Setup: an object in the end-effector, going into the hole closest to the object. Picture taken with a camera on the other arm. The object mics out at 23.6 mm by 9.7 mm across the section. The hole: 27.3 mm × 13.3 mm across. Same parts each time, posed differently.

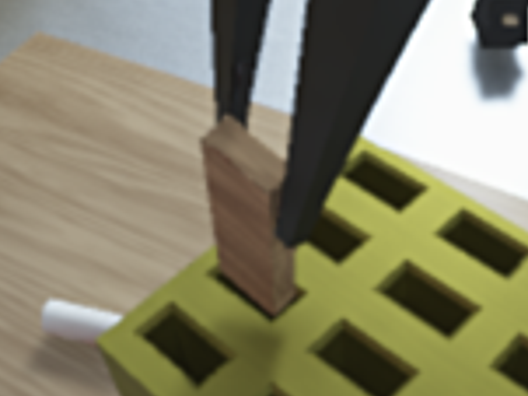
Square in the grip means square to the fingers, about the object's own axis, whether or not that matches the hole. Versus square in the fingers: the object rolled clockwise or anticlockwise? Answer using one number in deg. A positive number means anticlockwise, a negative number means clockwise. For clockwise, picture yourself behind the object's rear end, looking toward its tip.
18
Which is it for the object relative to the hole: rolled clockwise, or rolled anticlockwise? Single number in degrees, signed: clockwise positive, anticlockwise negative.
-1
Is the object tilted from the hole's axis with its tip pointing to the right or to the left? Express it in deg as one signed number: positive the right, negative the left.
-2
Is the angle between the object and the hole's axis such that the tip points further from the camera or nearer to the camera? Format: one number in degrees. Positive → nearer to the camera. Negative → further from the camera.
-13
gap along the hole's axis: 7.6 mm

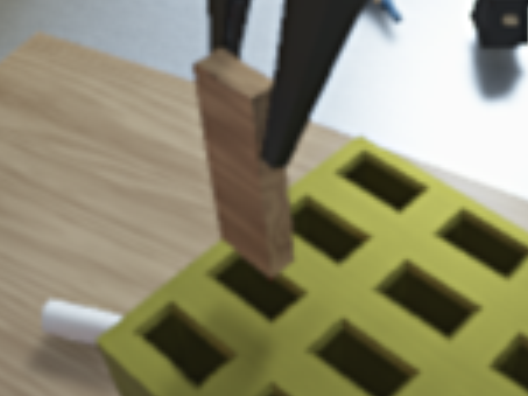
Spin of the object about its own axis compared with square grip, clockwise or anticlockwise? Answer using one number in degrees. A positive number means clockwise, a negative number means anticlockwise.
-15
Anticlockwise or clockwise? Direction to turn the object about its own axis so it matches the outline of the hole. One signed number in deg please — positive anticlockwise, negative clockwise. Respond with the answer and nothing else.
1
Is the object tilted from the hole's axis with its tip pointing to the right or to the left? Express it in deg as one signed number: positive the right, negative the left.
0
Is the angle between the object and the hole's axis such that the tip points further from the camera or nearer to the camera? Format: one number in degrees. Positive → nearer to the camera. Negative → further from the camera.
0
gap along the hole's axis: 12.4 mm
